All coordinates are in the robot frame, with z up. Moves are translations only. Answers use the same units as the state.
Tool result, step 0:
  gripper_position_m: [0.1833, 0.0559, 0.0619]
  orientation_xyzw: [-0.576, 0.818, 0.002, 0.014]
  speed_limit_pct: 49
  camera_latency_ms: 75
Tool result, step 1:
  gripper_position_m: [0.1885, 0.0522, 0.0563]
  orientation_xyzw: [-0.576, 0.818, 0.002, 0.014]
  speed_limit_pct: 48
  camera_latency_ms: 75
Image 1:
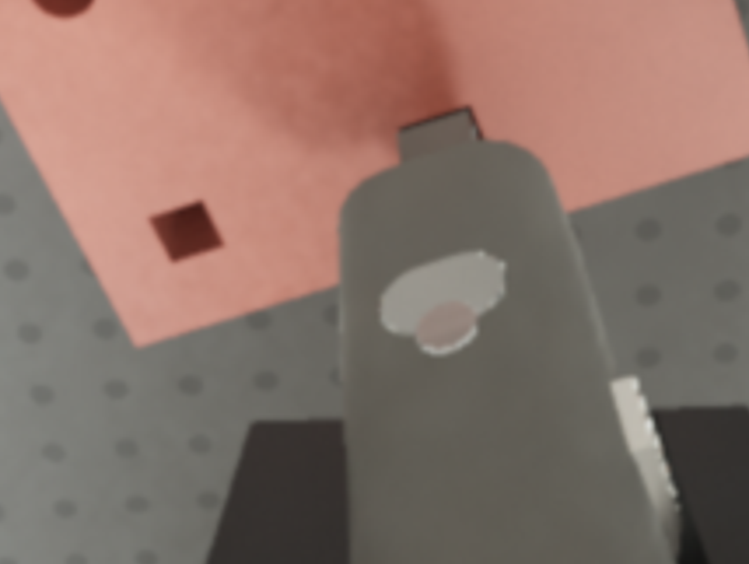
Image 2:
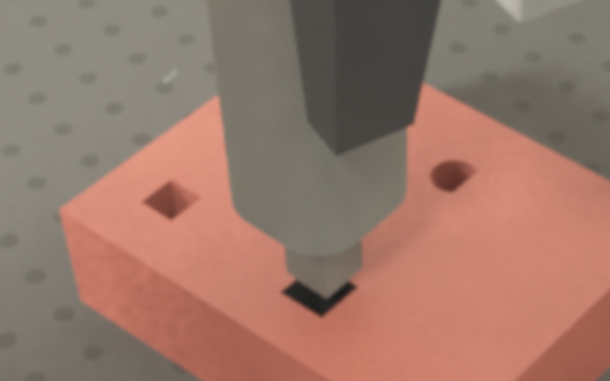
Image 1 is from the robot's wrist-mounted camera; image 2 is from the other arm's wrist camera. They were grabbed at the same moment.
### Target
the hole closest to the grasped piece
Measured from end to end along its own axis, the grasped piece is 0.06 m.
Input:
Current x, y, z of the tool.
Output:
[0.1885, 0.0522, 0.0563]
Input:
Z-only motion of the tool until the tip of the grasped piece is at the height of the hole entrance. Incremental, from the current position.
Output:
[0.0000, 0.0000, -0.0023]
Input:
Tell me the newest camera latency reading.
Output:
75 ms
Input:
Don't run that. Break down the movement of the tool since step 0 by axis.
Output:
[0.0052, -0.0037, -0.0056]
